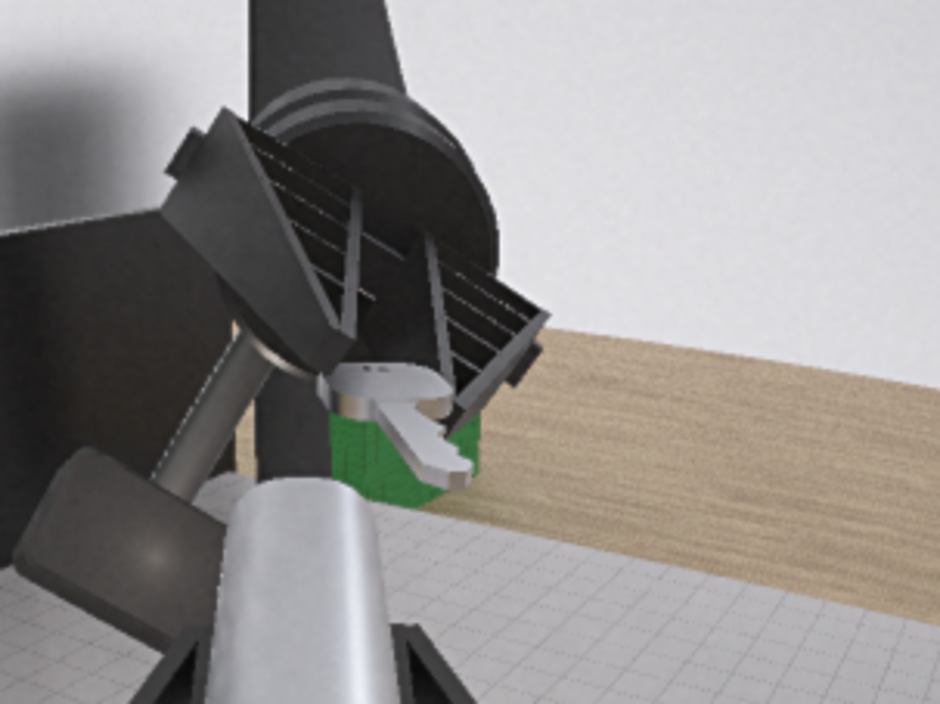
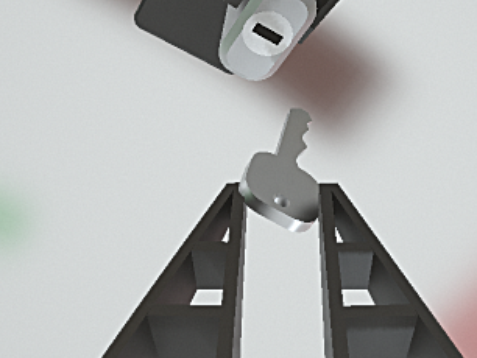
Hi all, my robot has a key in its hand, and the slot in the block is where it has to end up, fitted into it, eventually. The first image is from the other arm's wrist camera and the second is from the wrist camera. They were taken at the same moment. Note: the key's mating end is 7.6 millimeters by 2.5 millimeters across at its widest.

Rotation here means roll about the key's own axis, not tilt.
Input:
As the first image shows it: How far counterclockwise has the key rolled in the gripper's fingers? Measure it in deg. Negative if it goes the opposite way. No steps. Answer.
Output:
29
